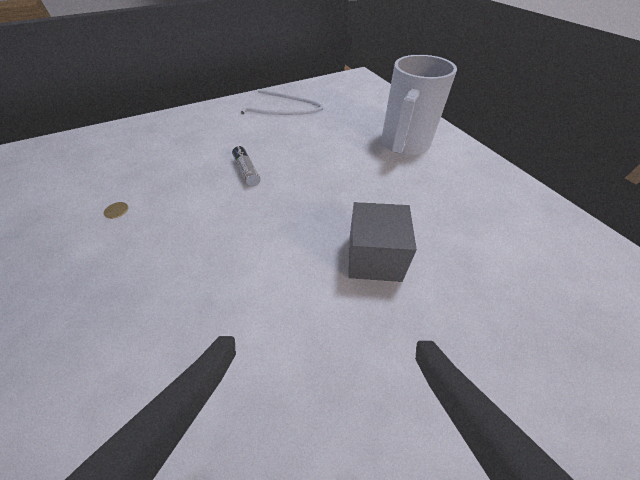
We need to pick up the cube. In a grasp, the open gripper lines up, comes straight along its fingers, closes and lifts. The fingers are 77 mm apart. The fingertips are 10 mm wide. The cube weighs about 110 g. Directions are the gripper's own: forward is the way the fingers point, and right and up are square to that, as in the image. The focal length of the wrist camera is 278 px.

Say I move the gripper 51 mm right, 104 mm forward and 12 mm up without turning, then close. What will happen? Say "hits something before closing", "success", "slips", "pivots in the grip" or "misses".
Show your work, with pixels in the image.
Open fingertips: (341, 257) and (440, 259)
Their height above the table: 46 mm
Way in: clear.
Between the pads: nothing. They close 4 mm short of it.
Answer: misses
